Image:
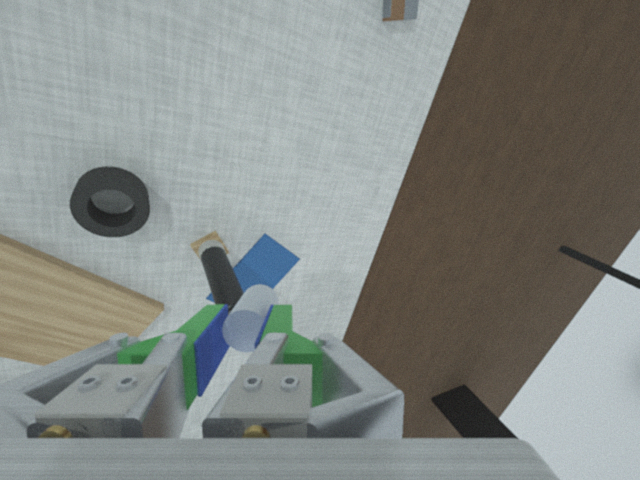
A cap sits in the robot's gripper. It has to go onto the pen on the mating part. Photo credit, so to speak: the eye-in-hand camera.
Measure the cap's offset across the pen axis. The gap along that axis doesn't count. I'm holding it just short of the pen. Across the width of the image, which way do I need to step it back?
To the left.
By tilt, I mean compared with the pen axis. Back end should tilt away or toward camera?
away
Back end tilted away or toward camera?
toward
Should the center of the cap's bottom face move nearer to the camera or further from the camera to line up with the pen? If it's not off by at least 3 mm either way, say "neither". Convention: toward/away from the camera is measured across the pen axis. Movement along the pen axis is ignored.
Further
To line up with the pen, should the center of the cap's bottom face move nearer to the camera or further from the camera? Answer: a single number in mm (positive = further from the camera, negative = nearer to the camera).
29.2
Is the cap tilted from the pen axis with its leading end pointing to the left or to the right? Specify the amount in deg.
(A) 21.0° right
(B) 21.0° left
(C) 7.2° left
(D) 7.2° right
A
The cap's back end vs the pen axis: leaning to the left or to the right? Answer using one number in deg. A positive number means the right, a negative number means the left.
-21.0
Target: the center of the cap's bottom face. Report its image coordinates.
(260, 301)
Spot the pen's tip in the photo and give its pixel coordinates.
(247, 345)
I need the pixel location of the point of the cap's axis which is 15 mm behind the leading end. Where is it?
(253, 315)
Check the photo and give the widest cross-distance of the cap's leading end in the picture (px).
36
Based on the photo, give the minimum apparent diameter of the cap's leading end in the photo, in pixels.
34
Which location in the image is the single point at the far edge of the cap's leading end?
(264, 318)
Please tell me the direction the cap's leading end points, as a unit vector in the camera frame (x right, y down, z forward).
[0.00, -0.17, 0.99]
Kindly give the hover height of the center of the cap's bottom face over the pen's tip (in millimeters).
4.8
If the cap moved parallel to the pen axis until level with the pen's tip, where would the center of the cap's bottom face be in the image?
(257, 295)
